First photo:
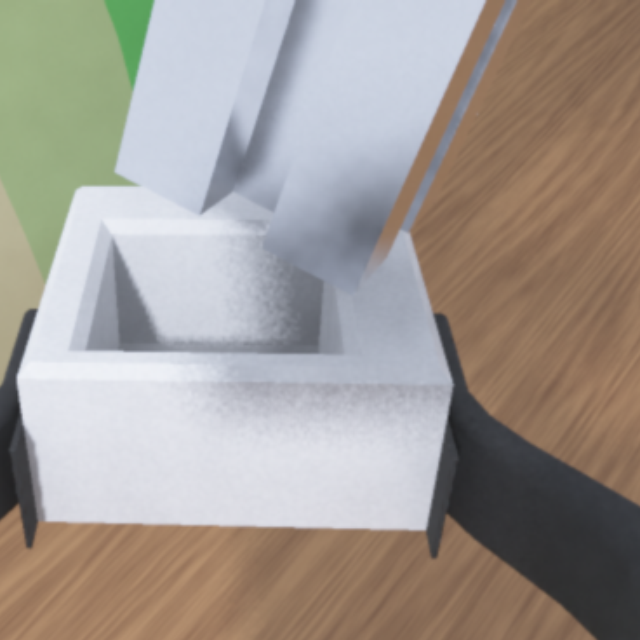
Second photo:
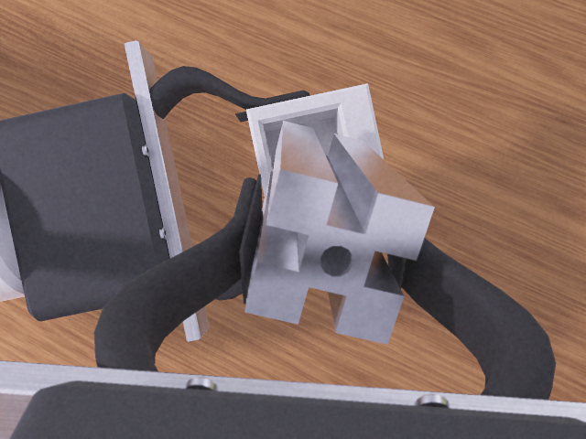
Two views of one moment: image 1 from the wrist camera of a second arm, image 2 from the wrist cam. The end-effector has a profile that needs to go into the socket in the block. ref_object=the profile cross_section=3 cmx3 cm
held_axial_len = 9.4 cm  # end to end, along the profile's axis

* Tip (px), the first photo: (285, 188)
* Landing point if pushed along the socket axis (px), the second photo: (311, 173)
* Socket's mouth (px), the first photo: (216, 279)
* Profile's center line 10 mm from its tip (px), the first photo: (313, 110)

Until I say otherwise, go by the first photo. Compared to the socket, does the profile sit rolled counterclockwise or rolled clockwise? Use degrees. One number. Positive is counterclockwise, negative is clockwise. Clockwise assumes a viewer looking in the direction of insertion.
-26

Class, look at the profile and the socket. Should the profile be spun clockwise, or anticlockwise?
anticlockwise

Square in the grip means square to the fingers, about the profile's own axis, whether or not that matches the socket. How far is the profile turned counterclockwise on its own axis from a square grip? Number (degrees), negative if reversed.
-12
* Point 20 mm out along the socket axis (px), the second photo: (309, 146)
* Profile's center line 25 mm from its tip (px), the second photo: (316, 185)
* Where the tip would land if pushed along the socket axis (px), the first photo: (280, 280)

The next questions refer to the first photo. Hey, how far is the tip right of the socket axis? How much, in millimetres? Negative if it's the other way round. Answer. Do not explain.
8.1

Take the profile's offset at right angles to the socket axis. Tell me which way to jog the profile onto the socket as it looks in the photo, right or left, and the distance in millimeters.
Left, 8.1 millimeters
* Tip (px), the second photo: (312, 170)

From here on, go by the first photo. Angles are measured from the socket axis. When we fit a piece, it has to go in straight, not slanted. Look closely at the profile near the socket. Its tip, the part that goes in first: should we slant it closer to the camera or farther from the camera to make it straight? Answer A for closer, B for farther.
A

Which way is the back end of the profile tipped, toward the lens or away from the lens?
Toward the lens
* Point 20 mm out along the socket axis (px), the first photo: (217, 126)

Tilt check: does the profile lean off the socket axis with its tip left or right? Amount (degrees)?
16° left

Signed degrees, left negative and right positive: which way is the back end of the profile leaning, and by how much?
+16°
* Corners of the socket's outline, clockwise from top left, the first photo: (111, 223), (328, 225), (346, 347), (83, 343)
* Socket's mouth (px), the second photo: (308, 153)
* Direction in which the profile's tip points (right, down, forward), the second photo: [0.00, -0.28, 0.96]
